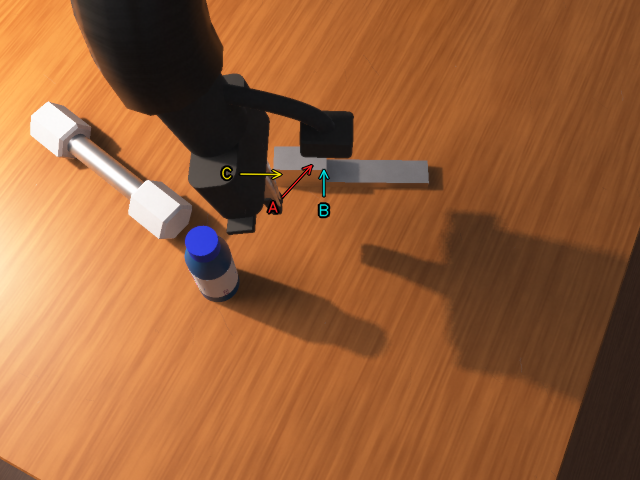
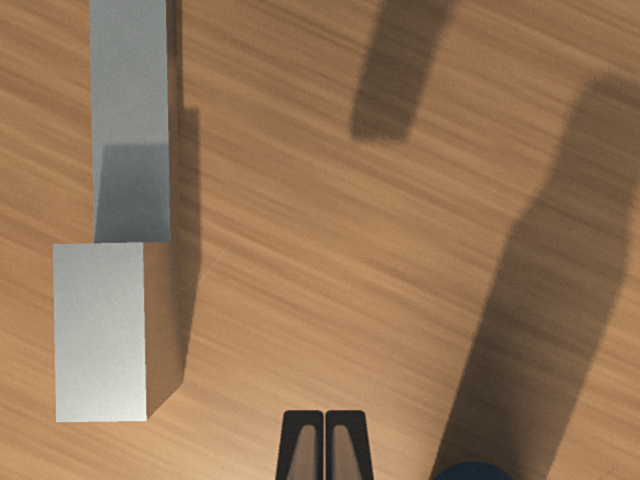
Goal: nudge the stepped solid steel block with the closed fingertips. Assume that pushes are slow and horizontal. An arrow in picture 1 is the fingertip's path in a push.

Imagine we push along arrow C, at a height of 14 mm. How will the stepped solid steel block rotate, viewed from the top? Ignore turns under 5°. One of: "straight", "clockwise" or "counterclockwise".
straight
